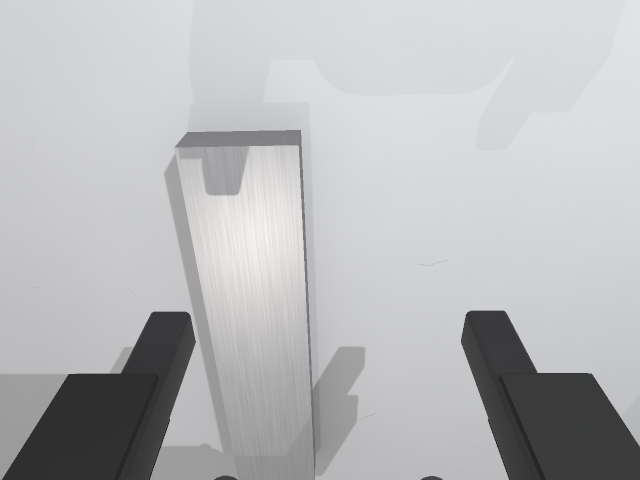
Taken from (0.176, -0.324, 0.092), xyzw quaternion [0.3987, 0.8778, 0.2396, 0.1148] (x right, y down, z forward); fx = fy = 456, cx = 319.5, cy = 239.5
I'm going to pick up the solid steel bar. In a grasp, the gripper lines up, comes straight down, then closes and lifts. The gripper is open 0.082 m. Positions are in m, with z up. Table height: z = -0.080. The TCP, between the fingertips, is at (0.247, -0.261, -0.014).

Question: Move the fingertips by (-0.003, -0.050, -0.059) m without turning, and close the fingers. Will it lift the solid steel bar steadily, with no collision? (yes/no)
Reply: no

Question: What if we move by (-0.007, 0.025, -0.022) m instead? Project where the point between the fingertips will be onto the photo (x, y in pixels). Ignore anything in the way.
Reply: (391, 310)

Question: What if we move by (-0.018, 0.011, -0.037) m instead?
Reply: (380, 246)

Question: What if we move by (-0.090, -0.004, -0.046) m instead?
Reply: (510, 57)

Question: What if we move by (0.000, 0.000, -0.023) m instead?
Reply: (327, 282)

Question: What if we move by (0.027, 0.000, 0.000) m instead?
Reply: (272, 375)

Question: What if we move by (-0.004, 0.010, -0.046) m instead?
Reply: (354, 255)

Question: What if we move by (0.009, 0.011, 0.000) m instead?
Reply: (335, 361)
